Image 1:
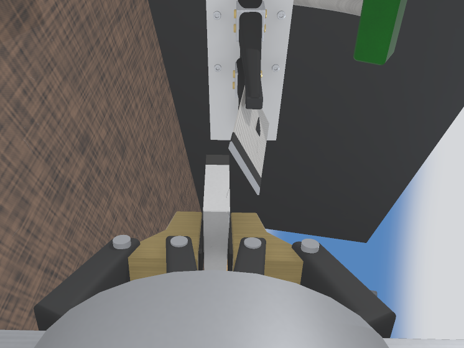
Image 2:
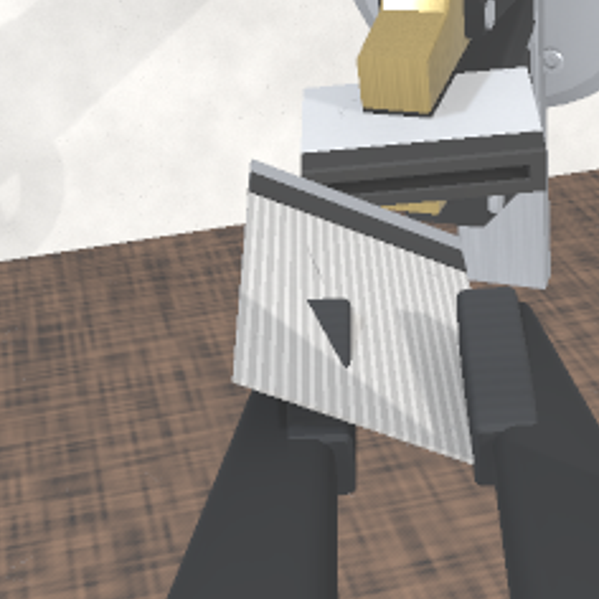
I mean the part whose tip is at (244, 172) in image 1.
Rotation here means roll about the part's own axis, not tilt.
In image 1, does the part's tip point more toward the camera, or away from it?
Toward
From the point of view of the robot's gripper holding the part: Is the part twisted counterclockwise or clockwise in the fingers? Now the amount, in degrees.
27° clockwise
